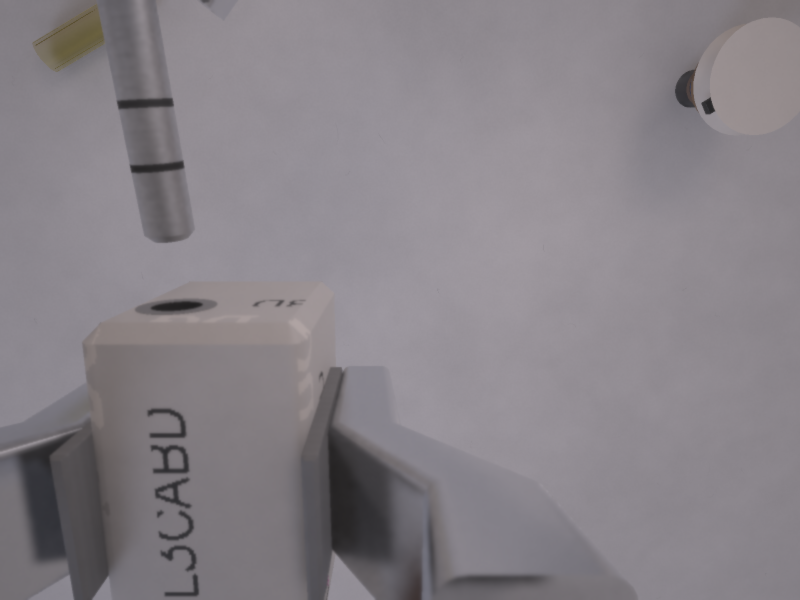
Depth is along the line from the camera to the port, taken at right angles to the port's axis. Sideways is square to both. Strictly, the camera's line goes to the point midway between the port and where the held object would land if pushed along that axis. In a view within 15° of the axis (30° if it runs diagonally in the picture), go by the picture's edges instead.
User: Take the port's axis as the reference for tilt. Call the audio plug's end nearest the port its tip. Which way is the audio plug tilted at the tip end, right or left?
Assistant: Right
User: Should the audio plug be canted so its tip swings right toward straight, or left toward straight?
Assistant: Left
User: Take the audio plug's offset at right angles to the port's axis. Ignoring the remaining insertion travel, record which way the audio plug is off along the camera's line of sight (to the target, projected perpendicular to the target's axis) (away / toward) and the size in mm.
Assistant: Toward, 1.3 mm
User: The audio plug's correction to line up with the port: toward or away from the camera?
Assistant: Away
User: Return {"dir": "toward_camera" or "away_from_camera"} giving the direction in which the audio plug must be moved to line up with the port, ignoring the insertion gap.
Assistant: {"dir": "away_from_camera"}
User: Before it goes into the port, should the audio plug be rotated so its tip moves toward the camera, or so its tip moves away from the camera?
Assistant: It should be rotated so its tip moves toward the camera.
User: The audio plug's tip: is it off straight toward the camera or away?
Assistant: Away, by 6°.
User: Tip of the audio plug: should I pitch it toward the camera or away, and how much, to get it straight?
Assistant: Toward, 6°
